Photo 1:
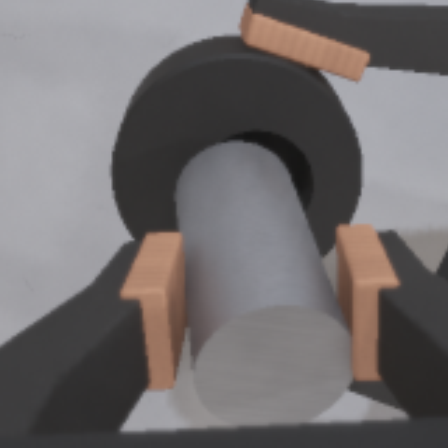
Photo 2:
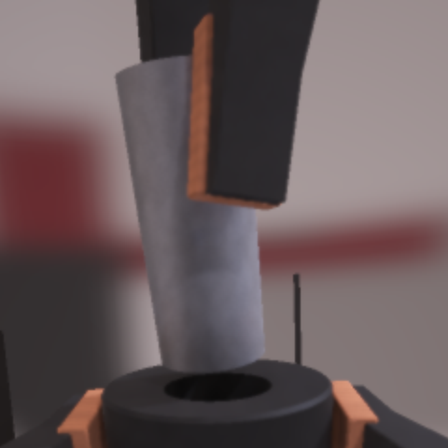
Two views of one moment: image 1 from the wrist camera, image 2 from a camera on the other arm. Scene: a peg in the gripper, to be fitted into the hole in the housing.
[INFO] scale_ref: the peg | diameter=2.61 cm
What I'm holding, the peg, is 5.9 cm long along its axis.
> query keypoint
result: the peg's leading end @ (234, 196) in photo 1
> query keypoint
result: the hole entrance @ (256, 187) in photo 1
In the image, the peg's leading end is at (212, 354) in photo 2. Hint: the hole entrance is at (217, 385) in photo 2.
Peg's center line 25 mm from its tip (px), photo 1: (249, 256)
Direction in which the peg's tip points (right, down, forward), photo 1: [-0.16, -0.56, 0.81]
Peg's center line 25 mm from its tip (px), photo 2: (200, 249)
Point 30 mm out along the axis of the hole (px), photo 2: (212, 257)
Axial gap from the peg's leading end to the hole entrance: 6.9 mm
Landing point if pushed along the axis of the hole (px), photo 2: (214, 380)
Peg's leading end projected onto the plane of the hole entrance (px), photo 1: (233, 184)

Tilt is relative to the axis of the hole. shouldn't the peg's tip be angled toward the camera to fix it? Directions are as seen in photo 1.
no

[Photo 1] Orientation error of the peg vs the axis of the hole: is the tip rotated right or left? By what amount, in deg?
4.4 degrees left

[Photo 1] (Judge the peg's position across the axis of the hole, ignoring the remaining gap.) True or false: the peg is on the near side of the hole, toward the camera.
True

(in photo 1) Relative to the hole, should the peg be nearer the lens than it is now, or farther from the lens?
Farther

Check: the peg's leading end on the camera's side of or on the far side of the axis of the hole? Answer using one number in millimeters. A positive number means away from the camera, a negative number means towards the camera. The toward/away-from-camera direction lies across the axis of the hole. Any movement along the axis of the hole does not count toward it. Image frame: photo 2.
5.1

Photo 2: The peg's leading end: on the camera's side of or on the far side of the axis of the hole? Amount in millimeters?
5.1 mm to the far side

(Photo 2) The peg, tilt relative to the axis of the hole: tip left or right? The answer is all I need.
Right

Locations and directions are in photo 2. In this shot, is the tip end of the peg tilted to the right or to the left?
It's tilted to the right.

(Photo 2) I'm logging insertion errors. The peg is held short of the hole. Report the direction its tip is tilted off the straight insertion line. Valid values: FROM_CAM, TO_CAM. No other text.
FROM_CAM

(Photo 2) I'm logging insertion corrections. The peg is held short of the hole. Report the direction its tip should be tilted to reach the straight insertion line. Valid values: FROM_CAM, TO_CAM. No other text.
TO_CAM
